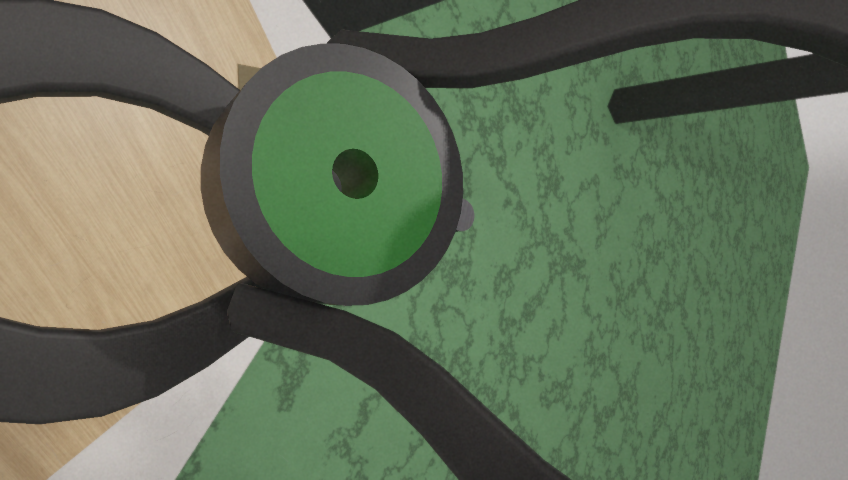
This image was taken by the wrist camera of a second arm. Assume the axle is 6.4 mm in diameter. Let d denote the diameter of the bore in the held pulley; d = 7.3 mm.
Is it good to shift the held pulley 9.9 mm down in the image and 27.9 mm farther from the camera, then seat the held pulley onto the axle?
Yes. It's already straight, so go ahead.
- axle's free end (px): (461, 214)
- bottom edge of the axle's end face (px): (464, 230)
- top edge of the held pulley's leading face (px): (294, 73)
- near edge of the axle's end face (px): (448, 217)
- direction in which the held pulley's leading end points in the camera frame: [-0.52, 0.07, 0.85]
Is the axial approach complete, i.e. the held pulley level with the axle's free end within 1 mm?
yes
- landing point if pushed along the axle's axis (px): (319, 188)
